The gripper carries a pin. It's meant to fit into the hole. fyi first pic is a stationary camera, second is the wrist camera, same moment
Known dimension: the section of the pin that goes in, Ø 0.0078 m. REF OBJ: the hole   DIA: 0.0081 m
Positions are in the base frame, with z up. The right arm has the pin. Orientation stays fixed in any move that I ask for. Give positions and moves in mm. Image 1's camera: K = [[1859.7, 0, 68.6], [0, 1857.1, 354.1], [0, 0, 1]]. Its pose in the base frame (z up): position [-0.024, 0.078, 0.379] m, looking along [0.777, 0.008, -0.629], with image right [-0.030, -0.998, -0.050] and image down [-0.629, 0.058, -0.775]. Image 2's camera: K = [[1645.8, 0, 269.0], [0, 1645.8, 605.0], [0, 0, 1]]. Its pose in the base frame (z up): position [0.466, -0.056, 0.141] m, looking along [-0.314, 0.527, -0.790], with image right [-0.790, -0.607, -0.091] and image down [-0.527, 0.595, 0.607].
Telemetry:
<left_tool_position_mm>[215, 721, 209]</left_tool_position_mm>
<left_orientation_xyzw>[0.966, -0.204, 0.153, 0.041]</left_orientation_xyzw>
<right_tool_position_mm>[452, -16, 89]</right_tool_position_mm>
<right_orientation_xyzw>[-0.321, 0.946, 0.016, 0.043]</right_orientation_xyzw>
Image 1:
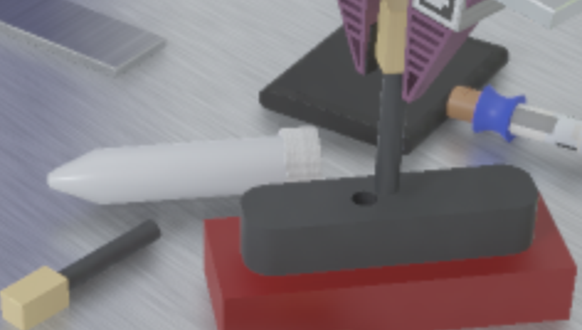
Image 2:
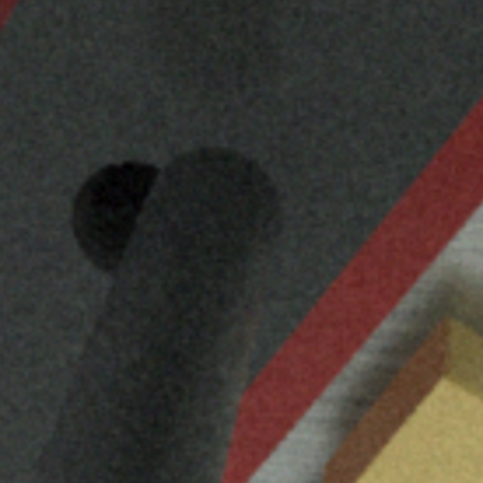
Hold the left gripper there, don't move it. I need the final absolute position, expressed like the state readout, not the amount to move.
[215, 721, 209]
